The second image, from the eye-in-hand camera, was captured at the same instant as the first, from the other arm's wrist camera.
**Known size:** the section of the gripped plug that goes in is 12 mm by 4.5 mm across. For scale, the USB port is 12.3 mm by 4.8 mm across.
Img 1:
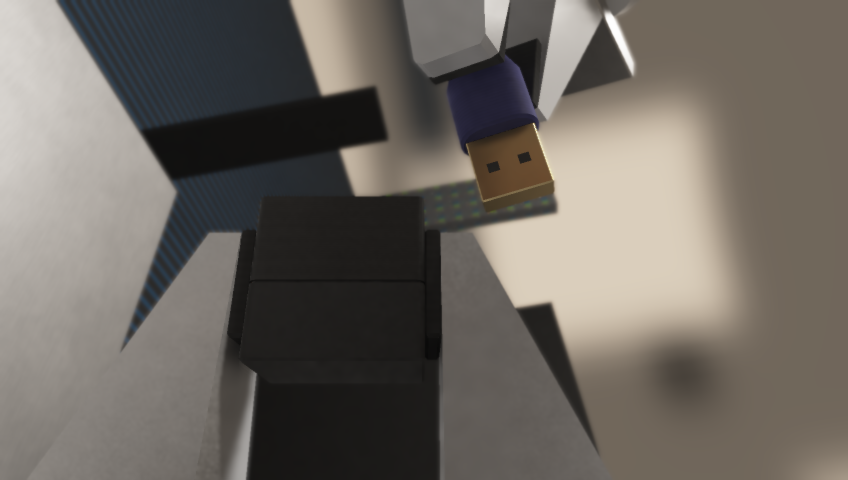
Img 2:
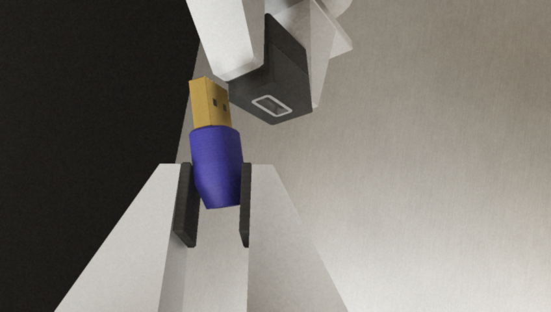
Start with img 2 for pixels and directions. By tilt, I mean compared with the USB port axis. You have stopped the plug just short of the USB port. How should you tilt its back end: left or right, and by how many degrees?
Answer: Left, 5°
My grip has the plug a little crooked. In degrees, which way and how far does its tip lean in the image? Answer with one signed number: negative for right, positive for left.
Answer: 5°
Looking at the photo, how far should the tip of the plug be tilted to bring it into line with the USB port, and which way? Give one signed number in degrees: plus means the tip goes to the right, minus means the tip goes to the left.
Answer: 5°
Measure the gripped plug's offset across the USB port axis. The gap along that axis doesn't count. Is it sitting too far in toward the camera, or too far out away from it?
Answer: Too far in toward the camera
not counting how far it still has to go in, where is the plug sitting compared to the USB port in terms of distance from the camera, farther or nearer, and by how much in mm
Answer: nearer, 22 mm
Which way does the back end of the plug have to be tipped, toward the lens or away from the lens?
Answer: Toward the lens
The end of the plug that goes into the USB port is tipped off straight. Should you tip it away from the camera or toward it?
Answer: away
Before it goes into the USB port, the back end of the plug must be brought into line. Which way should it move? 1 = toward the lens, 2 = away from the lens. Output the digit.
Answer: 1
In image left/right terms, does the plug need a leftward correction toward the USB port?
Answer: No
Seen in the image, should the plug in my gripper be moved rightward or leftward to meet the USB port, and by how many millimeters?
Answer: Rightward, 17 mm
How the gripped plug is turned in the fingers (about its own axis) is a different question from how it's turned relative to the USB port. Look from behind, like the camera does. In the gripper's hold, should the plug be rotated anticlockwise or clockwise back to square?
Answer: It should be rotated clockwise by 19 degrees.
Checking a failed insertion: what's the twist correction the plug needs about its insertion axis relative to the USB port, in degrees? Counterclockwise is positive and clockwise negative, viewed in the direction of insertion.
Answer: 14°
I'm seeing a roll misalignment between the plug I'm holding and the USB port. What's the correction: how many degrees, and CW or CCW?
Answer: 14° CCW
